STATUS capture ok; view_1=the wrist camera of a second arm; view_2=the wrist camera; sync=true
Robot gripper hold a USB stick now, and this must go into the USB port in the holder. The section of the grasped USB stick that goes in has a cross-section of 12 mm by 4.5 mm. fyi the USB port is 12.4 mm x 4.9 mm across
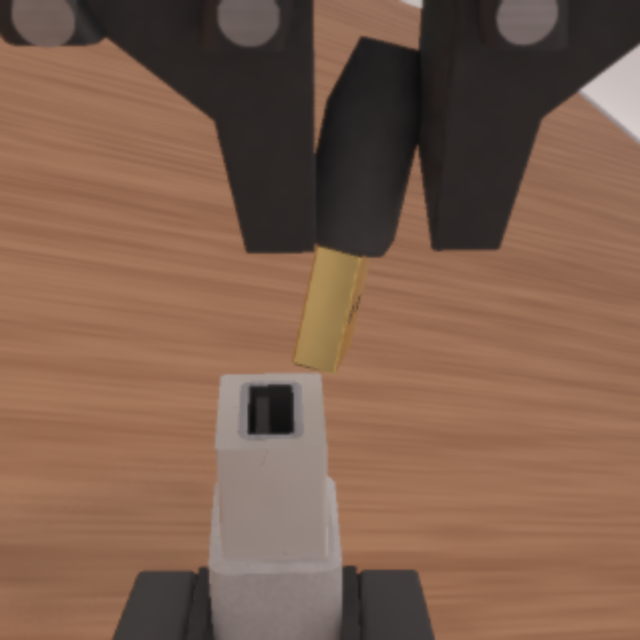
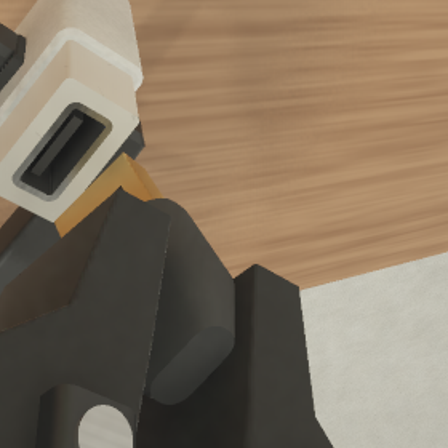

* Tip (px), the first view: (321, 356)
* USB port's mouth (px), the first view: (270, 409)
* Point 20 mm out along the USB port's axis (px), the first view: (263, 219)
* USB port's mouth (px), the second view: (62, 152)
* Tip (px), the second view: (100, 194)
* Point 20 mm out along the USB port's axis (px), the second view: (59, 245)
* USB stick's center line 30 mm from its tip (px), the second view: (191, 362)
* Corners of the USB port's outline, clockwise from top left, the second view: (74, 107), (106, 126), (50, 196), (17, 179)
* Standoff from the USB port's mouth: 5.7 mm
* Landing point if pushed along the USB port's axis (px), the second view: (98, 171)
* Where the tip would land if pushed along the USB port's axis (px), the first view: (322, 407)
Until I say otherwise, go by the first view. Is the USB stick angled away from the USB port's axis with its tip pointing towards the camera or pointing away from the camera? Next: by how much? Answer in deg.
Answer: Towards, 8°
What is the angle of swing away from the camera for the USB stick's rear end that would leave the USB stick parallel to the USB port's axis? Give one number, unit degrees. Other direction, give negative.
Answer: -8
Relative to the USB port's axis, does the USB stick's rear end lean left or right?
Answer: Right
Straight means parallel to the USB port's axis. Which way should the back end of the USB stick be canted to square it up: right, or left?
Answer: It should be canted left.
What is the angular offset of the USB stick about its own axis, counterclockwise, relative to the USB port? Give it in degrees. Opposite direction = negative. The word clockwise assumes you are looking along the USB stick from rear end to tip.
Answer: -11
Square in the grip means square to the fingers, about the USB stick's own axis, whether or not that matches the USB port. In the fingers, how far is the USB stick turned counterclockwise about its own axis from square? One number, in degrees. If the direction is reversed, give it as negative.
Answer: -11
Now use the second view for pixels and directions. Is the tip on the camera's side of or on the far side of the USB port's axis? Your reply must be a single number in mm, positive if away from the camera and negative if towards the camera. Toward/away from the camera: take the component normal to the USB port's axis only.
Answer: 3.0
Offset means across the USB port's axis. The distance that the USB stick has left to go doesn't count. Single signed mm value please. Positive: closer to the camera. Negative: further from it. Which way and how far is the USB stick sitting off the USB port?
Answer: -3.0
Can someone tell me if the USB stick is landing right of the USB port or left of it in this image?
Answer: It's landing right of it.
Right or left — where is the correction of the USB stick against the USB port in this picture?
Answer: Left
